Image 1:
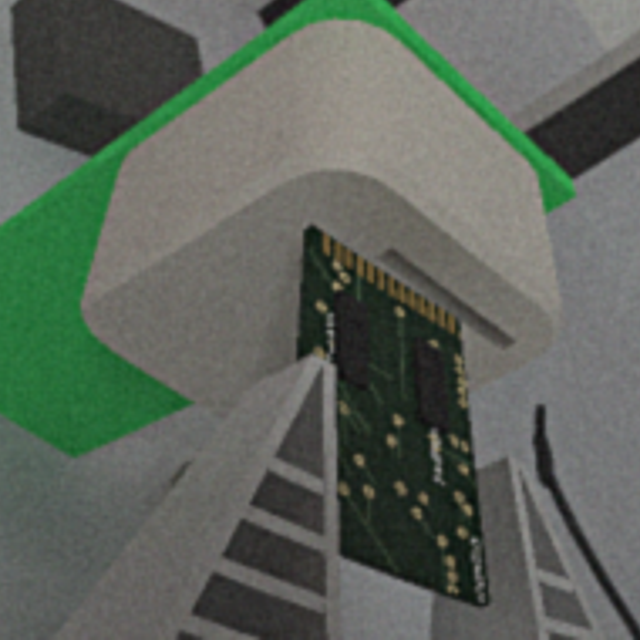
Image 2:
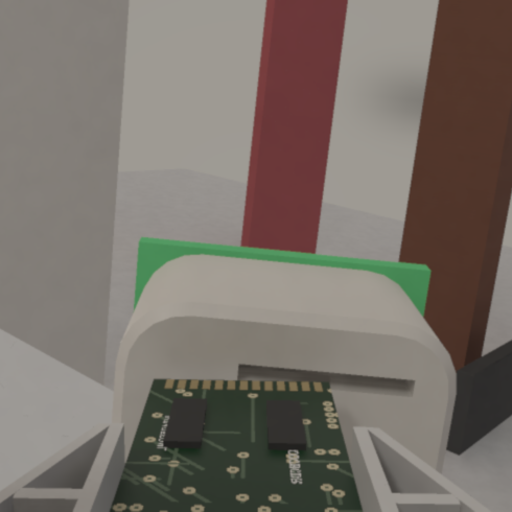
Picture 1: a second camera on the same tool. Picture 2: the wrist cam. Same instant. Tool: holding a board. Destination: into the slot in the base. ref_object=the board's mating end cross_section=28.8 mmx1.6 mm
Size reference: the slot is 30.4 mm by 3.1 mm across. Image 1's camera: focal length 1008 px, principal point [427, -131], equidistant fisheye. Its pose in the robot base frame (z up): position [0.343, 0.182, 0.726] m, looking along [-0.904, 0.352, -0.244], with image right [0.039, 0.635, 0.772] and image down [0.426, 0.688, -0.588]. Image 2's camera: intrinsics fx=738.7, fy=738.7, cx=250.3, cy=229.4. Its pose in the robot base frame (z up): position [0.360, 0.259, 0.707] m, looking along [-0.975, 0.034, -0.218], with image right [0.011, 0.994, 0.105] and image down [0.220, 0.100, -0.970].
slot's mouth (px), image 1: [450, 302]
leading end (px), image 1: [385, 276]
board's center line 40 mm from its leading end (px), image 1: [393, 521]
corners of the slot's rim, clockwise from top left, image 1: [375, 257], [391, 247], [517, 341], [501, 350]
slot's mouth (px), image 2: [326, 380]
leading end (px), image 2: [241, 384]
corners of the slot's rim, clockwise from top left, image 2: [238, 363], [415, 380], [412, 397], [236, 380]
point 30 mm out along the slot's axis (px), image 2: [351, 476]
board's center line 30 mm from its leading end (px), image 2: [238, 479]
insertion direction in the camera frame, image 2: [-0.01, -0.22, 0.98]
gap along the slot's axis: 4 mm
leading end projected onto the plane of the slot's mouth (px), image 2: [241, 374]
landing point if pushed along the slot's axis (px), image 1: [384, 255]
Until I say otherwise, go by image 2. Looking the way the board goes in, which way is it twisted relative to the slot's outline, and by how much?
Counterclockwise, 4.8°
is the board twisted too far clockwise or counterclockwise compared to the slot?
counterclockwise
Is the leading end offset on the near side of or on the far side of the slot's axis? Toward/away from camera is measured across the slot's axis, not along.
near side
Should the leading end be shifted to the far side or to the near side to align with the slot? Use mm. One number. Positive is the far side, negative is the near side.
3
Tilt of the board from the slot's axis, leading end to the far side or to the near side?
far side
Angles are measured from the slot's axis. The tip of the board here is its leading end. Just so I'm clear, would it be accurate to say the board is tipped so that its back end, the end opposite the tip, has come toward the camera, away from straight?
Yes
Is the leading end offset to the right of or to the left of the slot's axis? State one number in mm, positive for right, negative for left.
-14
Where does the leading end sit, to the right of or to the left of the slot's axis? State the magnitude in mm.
left, 14 mm
